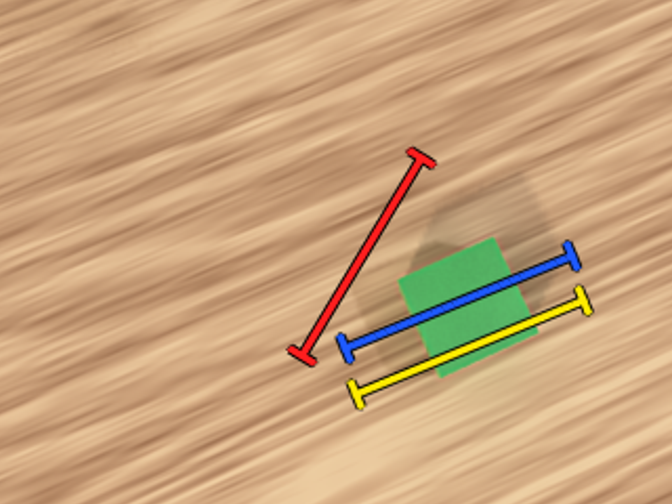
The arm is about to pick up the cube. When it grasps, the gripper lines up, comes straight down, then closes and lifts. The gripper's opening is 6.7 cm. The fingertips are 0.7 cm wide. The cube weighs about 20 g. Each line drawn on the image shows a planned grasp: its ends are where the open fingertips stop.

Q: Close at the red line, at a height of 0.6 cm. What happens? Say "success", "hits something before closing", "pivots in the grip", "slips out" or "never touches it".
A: never touches it
